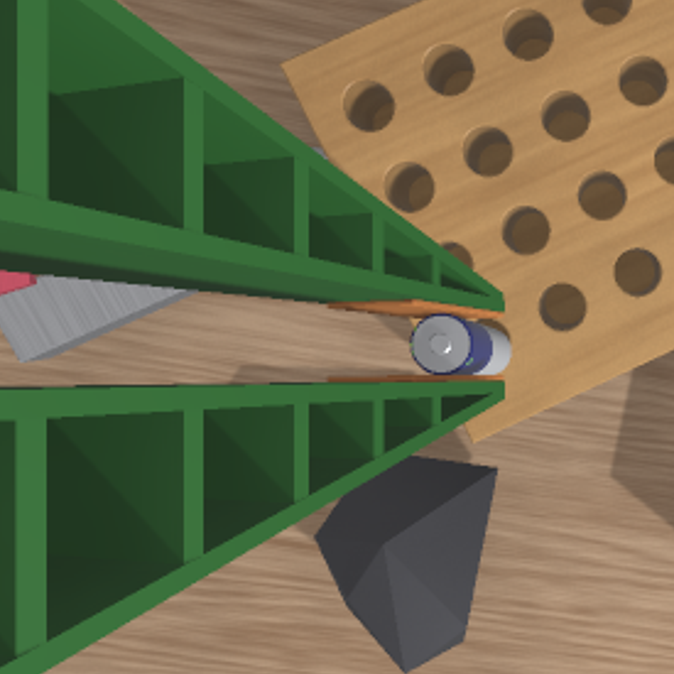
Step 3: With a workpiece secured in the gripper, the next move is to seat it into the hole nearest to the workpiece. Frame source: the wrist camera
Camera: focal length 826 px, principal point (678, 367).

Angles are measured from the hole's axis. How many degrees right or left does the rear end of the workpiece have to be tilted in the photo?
2° right.
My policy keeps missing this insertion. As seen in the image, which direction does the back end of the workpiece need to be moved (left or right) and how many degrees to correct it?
Right, 2 degrees
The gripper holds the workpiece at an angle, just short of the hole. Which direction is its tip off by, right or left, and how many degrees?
Right, 2 degrees
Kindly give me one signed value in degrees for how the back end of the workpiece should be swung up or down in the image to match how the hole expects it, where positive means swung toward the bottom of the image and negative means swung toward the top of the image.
+7°
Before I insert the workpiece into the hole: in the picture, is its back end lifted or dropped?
Lifted
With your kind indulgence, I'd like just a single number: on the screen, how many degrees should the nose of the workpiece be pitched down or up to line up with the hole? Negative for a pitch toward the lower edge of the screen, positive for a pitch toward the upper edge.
+7°
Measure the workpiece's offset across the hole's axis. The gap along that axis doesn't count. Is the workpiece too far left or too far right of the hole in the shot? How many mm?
Right, 4 mm
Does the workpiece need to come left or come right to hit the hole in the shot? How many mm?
Left, 4 mm
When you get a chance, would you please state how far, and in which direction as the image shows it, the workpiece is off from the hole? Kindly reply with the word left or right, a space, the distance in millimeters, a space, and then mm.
right 4 mm
